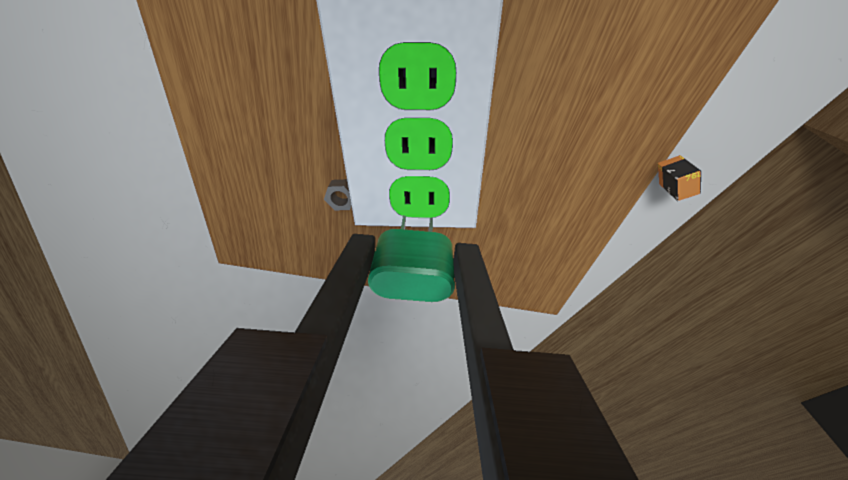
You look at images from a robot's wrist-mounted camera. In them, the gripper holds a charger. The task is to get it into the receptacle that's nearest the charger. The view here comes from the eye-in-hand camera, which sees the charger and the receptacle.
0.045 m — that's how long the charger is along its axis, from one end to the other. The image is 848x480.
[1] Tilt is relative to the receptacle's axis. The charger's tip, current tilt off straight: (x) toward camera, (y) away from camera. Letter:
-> y
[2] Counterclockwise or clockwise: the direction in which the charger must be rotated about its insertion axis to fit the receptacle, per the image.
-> counterclockwise
